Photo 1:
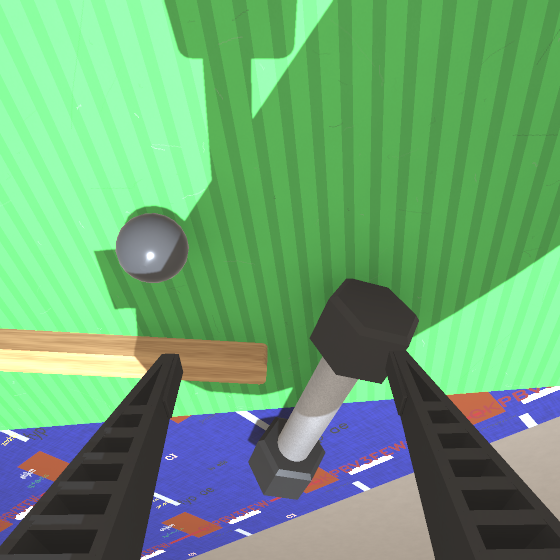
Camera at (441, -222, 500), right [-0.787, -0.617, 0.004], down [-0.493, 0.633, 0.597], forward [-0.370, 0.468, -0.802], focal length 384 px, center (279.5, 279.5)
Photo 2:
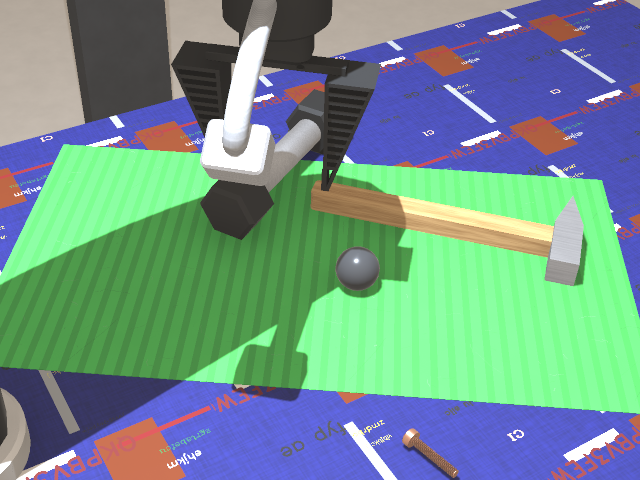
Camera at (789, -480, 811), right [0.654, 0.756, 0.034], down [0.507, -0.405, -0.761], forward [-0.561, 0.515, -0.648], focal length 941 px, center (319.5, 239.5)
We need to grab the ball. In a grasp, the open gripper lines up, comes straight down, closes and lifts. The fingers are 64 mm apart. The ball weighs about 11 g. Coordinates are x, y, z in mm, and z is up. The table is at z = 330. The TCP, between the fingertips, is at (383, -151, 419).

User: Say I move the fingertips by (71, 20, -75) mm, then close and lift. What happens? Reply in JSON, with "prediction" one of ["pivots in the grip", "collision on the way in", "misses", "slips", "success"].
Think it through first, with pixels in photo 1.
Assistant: Open fingertips: (46, 182) and (196, 179)
Their height above the table: 15 mm
Way in: clear.
Between the pads: nothing. They close 12 mm to the side of it.
Answer: {"prediction": "misses"}
